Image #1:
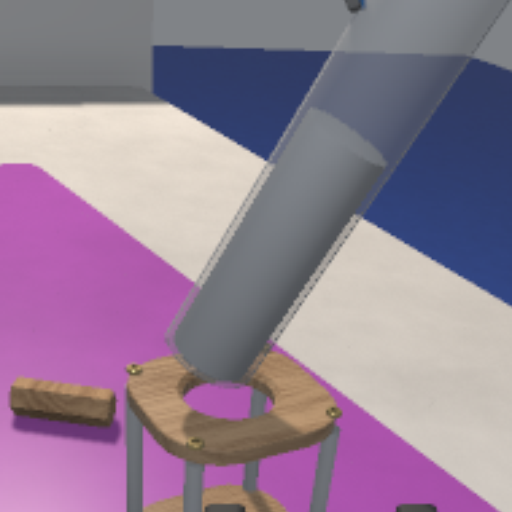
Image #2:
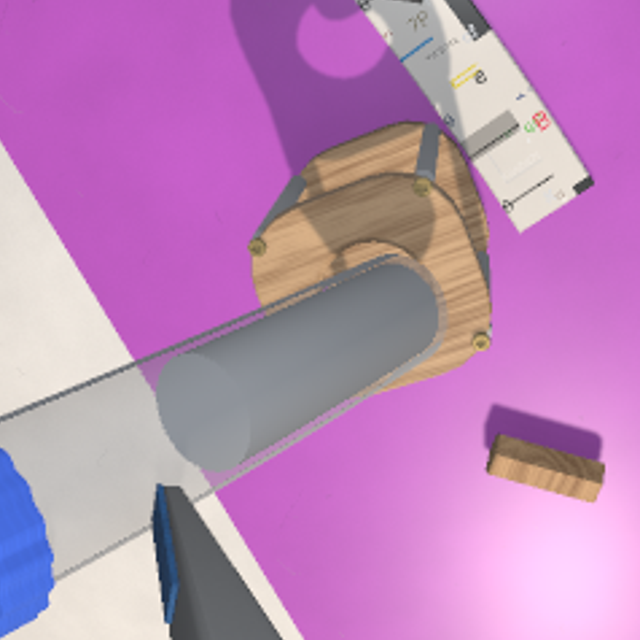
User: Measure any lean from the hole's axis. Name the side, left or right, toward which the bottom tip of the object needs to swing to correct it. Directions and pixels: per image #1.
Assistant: right
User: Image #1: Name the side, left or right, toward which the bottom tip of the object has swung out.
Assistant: left
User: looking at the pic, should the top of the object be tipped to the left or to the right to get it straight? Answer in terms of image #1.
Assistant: left
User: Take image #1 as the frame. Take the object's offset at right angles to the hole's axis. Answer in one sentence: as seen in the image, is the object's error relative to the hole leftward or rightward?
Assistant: Its error is leftward.
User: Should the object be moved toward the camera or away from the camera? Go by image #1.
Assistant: away from the camera
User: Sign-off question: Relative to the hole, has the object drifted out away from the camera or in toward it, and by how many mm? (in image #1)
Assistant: In toward the camera, 3.0 mm
